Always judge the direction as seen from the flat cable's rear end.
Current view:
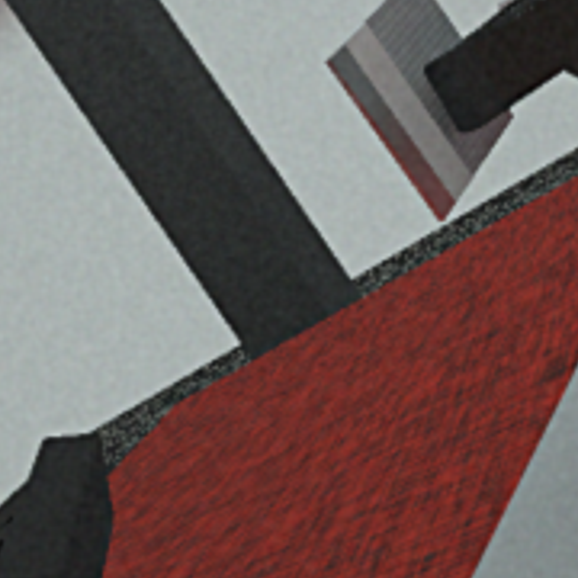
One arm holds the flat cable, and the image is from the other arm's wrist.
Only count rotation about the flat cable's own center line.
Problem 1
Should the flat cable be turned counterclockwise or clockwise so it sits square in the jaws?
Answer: clockwise
